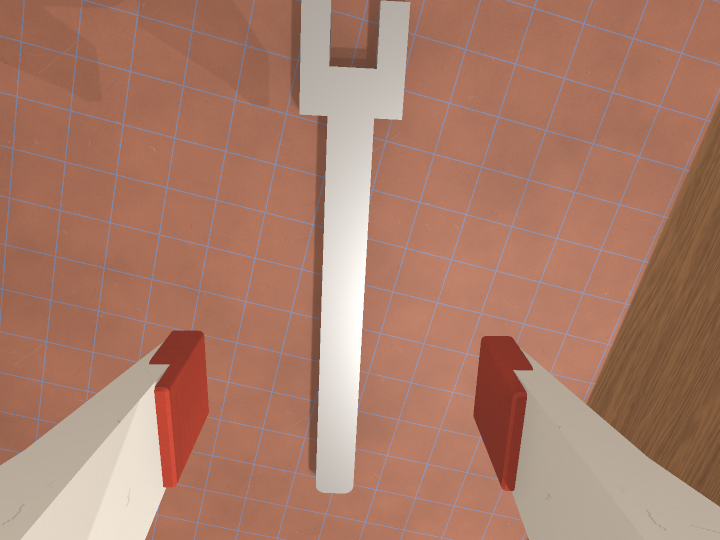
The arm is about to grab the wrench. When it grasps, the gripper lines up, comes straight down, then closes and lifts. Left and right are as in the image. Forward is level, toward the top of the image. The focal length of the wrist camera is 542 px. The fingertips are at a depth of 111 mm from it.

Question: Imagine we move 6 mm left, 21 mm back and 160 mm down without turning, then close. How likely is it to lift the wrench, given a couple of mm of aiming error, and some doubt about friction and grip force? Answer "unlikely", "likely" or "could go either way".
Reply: likely

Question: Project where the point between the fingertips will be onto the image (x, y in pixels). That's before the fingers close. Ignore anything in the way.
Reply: (335, 256)

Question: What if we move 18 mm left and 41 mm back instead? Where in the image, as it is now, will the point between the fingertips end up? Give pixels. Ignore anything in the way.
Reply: (265, 538)

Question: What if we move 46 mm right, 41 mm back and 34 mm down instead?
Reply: (505, 443)

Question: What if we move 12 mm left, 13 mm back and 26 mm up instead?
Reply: (268, 520)
